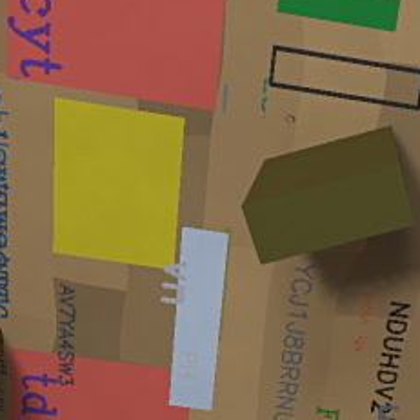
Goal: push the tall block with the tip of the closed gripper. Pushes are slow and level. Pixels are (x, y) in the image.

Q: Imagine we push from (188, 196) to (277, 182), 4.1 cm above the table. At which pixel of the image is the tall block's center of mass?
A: (332, 188)

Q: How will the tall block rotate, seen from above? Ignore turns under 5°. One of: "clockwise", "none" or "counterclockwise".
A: clockwise
